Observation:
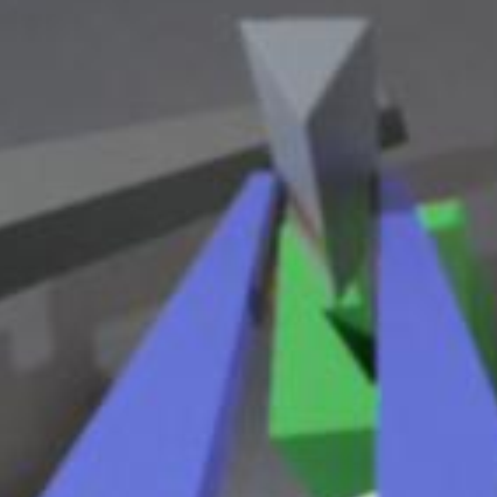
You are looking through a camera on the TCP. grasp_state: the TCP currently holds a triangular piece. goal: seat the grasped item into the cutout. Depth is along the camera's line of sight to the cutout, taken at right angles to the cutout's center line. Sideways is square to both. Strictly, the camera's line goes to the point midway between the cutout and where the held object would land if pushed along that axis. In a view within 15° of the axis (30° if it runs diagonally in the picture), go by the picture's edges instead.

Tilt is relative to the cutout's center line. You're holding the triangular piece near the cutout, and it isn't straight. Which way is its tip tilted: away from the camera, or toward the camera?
away
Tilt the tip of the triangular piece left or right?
Right
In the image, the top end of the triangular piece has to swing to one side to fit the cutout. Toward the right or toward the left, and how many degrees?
Toward the left, 5°
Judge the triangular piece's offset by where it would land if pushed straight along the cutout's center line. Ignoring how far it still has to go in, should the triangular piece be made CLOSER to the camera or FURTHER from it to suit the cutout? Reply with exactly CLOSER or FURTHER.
CLOSER
